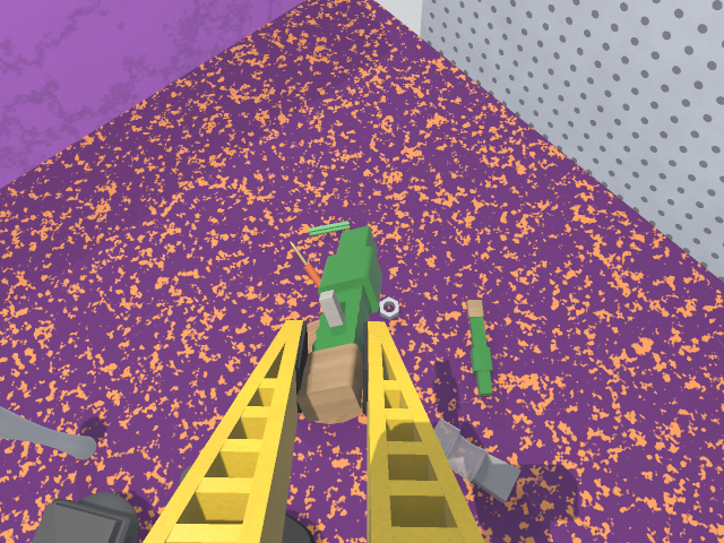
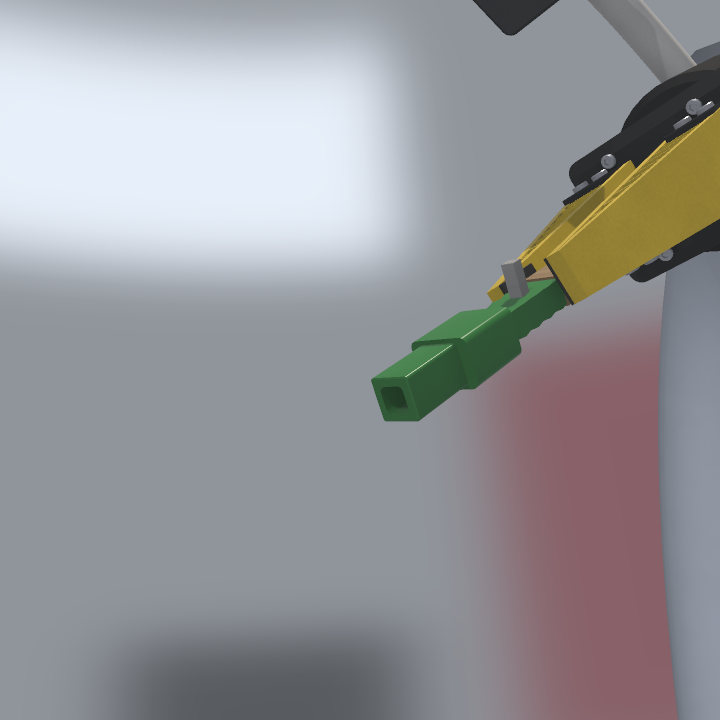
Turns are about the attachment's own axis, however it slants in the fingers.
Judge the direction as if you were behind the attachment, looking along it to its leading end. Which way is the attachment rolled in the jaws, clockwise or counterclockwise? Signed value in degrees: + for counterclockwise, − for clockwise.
19
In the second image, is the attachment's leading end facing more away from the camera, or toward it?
Toward
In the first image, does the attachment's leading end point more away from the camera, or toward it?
Away
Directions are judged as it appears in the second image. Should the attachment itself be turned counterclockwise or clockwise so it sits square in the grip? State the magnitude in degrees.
19° counterclockwise
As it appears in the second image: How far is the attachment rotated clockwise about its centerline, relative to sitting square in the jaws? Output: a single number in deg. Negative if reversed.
19
